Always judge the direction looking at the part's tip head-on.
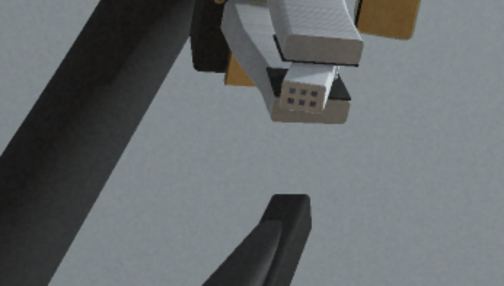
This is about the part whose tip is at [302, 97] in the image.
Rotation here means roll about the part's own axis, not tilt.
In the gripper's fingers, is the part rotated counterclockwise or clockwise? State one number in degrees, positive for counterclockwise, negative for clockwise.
3
